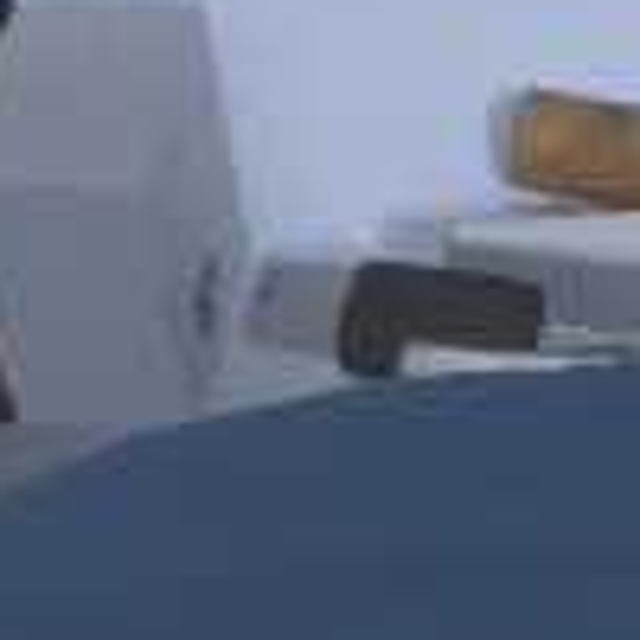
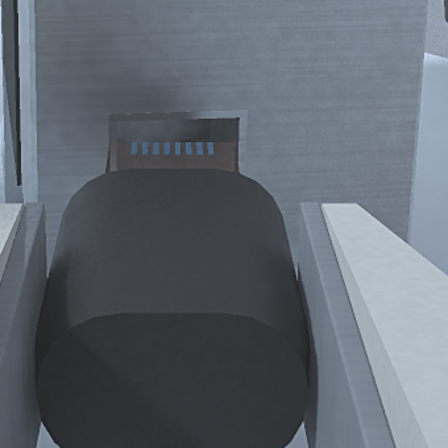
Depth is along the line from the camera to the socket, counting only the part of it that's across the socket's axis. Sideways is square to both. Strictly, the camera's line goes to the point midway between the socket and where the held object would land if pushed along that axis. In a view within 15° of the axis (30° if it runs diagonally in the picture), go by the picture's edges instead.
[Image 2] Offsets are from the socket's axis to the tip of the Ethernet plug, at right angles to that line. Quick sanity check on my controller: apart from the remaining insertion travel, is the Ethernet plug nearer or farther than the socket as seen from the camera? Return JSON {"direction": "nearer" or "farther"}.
{"direction": "nearer"}
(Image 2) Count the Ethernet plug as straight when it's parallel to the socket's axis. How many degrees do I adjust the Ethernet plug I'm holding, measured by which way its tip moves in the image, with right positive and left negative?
-8°
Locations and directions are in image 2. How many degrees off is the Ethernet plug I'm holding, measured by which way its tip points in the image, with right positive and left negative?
8°
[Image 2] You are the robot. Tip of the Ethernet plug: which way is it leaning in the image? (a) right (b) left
a
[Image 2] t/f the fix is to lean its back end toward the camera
false
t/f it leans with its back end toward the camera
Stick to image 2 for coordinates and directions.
true
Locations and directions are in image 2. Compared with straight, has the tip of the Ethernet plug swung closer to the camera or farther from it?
farther
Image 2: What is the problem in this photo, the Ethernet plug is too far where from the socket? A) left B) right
A
